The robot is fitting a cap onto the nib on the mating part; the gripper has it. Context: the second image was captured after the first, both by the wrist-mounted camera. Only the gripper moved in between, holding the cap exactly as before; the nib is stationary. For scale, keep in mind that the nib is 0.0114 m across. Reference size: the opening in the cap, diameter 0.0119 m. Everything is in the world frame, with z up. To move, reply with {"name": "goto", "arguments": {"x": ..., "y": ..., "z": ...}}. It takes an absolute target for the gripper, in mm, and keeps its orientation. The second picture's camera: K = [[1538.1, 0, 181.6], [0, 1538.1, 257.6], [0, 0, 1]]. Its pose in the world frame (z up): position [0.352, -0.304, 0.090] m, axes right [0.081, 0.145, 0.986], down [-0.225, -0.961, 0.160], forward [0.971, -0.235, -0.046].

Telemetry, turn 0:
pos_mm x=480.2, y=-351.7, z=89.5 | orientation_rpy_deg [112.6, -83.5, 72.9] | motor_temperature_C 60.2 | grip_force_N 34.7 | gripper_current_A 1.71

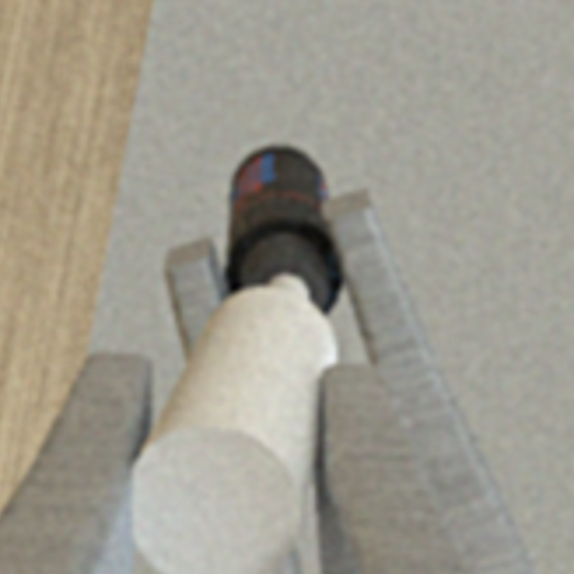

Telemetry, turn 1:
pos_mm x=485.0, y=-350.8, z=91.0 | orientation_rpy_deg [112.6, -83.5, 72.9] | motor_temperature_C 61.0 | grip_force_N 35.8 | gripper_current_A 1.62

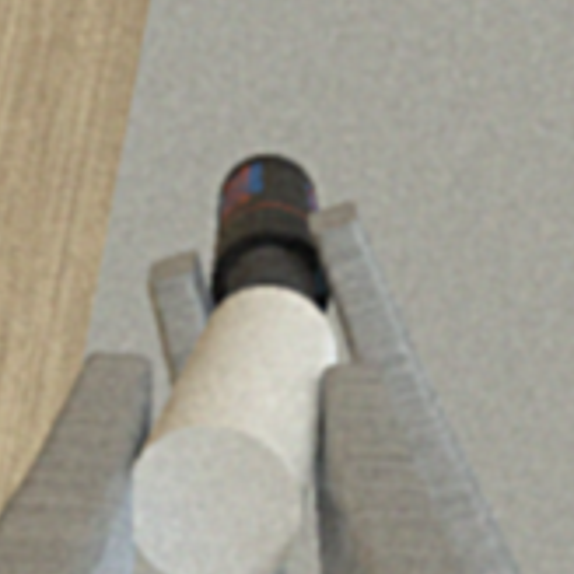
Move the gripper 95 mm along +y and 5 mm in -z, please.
{"name": "goto", "arguments": {"x": 485.0, "y": -255.8, "z": 86.0}}
